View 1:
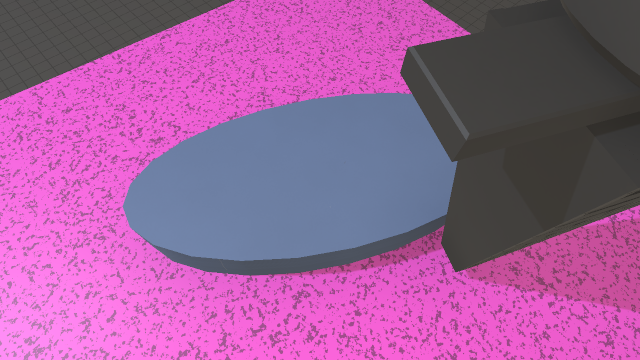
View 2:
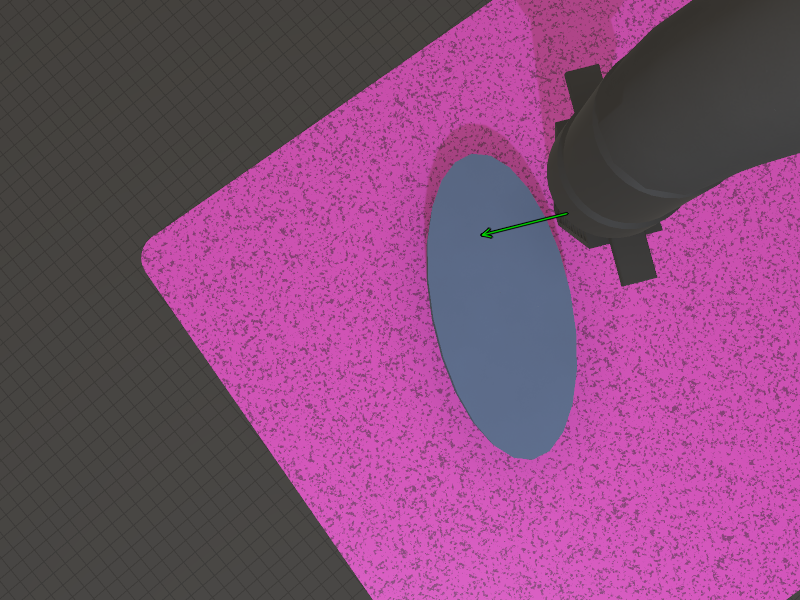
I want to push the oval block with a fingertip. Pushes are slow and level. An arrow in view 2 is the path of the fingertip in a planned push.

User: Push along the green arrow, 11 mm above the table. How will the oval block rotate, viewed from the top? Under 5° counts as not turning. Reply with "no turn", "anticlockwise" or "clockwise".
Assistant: anticlockwise

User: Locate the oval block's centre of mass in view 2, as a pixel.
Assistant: [499, 306]
